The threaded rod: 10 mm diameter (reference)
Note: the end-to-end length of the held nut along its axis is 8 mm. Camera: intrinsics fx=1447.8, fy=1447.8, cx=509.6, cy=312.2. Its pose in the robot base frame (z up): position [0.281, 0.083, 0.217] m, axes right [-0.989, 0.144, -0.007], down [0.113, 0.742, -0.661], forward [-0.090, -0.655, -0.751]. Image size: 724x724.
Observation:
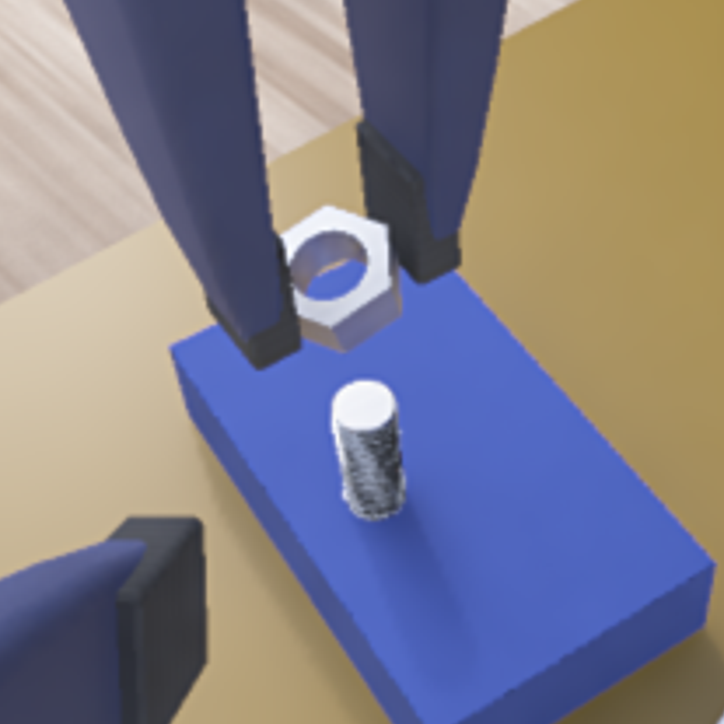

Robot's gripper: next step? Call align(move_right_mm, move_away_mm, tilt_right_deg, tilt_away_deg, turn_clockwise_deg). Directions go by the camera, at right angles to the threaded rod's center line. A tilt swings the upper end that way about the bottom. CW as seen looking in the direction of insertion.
align(0.7, 0.0, 10, 12, 0)
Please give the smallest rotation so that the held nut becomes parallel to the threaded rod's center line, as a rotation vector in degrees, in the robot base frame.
[13, -10, 0]
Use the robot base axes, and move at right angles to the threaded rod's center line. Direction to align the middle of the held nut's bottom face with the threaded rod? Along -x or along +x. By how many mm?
1 mm -x
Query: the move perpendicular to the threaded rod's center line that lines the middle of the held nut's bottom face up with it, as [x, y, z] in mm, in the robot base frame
[-0.7, 0.0, 0.0]
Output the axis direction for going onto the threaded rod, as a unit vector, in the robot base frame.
[0.00, 0.00, -1.00]
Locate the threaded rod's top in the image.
(363, 404)
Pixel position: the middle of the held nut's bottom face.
(344, 295)
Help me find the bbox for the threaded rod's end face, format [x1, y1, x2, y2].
[332, 380, 395, 430]
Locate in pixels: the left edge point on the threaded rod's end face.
(331, 409)
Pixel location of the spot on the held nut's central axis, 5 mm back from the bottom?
(335, 277)
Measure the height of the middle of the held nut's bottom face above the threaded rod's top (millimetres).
25
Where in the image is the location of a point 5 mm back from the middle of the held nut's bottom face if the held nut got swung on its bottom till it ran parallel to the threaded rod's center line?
(340, 270)
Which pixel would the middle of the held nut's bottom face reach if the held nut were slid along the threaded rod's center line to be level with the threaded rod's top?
(359, 405)
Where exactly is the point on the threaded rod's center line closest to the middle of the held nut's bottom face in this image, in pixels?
(348, 294)
